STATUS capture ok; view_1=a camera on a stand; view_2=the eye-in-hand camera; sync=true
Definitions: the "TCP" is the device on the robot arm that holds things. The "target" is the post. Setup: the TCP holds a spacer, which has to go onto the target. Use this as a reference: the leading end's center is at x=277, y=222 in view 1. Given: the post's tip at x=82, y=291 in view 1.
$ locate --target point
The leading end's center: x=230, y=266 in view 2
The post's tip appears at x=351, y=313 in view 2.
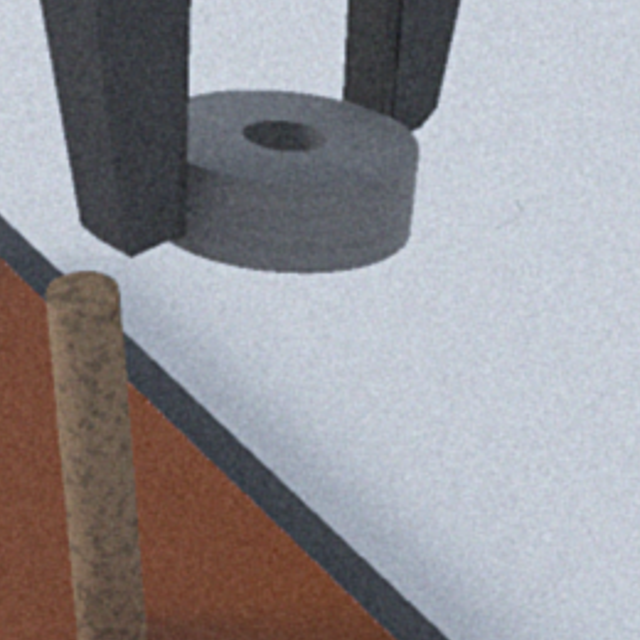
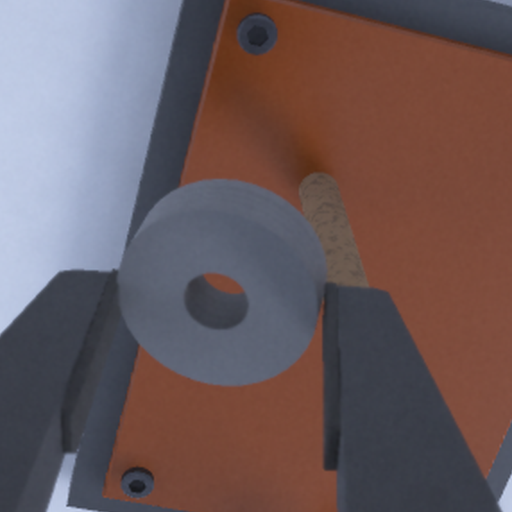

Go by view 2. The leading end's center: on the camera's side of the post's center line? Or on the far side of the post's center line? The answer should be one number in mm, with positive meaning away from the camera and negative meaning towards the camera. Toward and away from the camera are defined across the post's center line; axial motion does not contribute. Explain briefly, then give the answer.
View 2: leading end at x=230, y=266, post at x=351, y=313
View 1: leading end at x=277, y=222, post at x=82, y=291
Let g be the gap along the axis, d the offset away from view 2's camera, and s the offset to the right in view 2
s ≈ -13.6 mm
In view 2 it looks -9.1 mm out along the axis: 0.51 g + 0.86 d + 0.08 s = -9.1
In view 1 it looks 4.5 mm out along the axis: 0.82 g + 0.36 d - 0.45 s = 4.5
Solving: g = 2.9 mm, d = -11.0 mm
Answer: -11.0
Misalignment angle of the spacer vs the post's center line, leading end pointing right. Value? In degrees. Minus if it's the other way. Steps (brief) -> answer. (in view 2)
Leading end at x=230, y=266
10 mm back along its center line: x=212, y=310
If it were straight, that would be at x=233, y=307
The difference has a component of 22.2 px left
At about 8.97 px/mm, that's 22.2 / 8.97 = 2.5 mm
Its rear end leans asin(2.5 / 10) = 14° that way, so its leading end points right
Answer: 14
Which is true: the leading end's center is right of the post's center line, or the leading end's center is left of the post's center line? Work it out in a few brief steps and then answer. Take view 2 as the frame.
Leading end at x=230, y=266, post at x=351, y=313
Gap along the axis ≈ 3.0 mm
Pushed straight on, it lands at x=230, y=255
Its miss has a component of 109.4 px left
Scale that way ≈ 8.07 px/mm
Offset = 109.4 / 8.07 = 13.6 mm
Answer: left
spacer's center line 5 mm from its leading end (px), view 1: x=282, y=169
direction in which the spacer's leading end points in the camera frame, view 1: [-0.13, 0.93, 0.35]
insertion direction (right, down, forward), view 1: [-0.02, 0.83, 0.55]
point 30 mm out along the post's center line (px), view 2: x=390, y=459
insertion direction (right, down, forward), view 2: [-0.06, -0.46, 0.89]
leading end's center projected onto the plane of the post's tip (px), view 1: x=278, y=250
